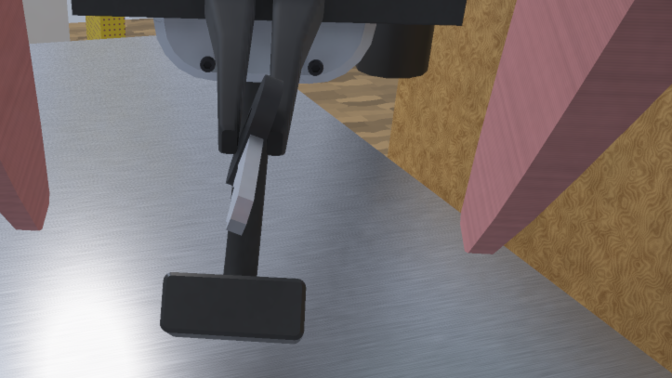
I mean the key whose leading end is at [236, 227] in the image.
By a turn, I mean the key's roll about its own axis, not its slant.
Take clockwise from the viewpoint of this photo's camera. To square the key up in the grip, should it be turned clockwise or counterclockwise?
Counterclockwise

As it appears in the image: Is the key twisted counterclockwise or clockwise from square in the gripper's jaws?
Clockwise

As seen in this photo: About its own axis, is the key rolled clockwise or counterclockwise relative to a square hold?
Clockwise
